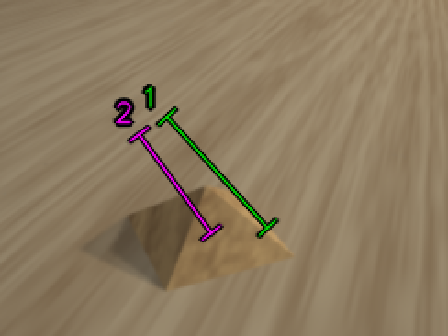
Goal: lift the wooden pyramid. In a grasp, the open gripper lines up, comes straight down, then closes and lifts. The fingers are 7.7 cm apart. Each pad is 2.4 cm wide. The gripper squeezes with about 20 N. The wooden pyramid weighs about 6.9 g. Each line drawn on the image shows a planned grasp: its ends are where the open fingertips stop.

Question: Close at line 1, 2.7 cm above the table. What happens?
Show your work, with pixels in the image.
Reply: Open fingertips: [167, 116] and [267, 227]
Way in: clear.
Between the pads: nothing. They close 0.9 cm short of it.
Answer: The fingers miss it, and close on air.
